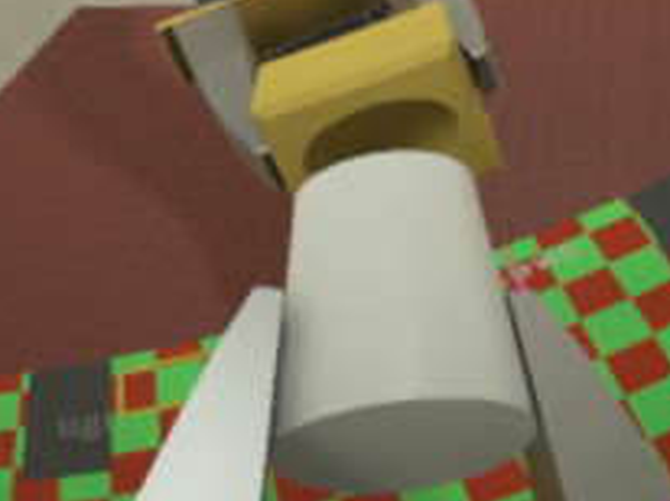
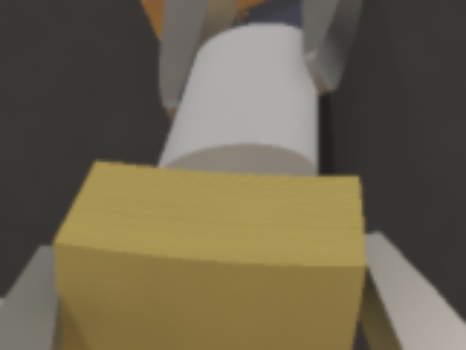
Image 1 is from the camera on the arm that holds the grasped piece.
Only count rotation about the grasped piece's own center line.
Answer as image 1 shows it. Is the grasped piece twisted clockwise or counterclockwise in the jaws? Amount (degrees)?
13° counterclockwise

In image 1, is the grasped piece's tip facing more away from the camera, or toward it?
away
